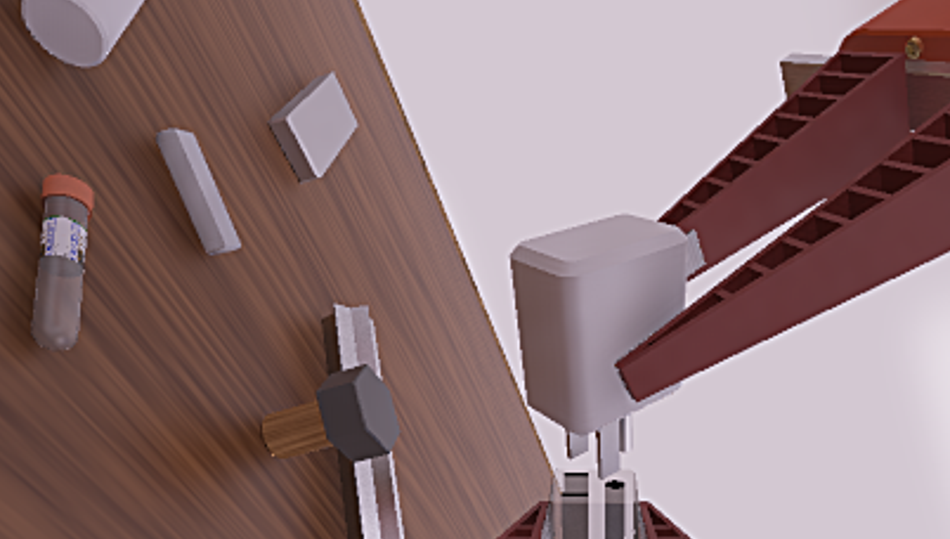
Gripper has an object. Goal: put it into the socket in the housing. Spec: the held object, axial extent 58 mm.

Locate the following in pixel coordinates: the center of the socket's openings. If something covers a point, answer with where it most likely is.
(593, 484)
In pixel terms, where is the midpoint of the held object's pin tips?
(608, 457)
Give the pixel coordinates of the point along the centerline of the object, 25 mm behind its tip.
(604, 373)
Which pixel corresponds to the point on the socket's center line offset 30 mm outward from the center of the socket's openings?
(593, 378)
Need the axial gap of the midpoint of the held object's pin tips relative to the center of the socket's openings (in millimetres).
8
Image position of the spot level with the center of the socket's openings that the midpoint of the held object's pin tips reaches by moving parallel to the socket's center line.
(607, 484)
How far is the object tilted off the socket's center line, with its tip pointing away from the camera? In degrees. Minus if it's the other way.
+11
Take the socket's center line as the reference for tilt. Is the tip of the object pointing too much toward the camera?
No
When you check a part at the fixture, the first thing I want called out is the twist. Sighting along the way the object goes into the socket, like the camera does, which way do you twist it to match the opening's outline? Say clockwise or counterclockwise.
clockwise
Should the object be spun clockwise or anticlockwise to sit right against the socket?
clockwise
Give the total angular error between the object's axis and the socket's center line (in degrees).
11
